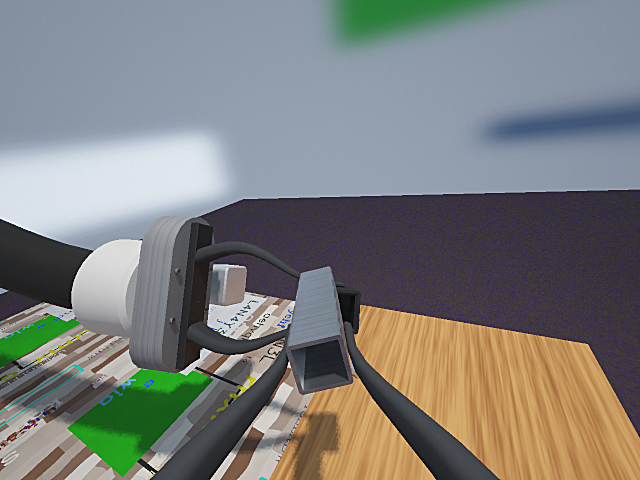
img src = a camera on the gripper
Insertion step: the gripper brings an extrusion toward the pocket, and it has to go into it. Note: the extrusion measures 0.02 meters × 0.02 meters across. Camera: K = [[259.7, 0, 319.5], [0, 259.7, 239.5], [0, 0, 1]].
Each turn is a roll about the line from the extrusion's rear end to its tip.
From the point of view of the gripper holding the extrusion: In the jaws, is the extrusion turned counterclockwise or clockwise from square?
Counterclockwise
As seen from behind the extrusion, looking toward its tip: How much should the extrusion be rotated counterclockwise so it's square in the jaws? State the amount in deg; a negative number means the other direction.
-13
